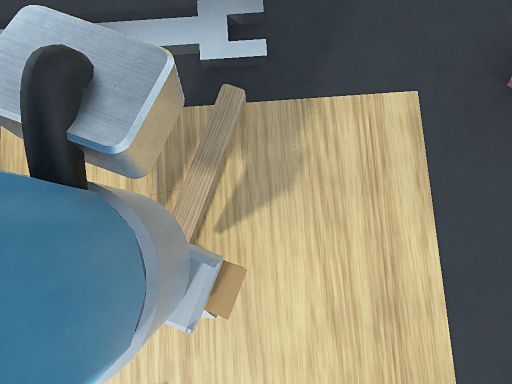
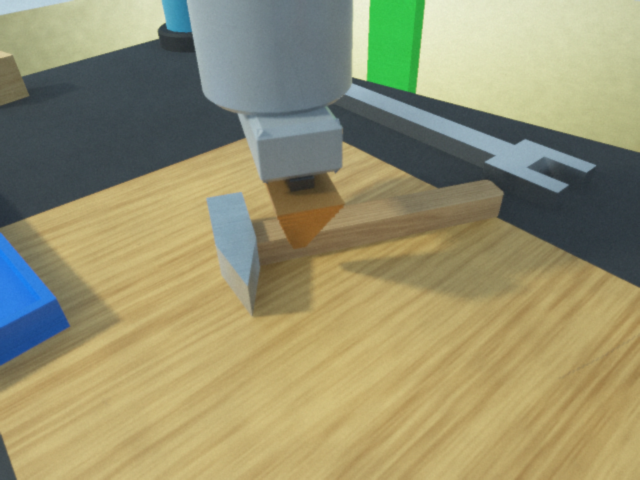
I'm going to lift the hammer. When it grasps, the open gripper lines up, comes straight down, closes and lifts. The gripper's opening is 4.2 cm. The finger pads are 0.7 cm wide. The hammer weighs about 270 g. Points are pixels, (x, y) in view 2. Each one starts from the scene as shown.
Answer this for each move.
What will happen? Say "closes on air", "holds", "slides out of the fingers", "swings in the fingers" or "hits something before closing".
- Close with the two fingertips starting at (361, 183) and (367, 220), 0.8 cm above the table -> hits something before closing
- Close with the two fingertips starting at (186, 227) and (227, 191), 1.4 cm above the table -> slides out of the fingers
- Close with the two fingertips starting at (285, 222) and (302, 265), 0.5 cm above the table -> holds
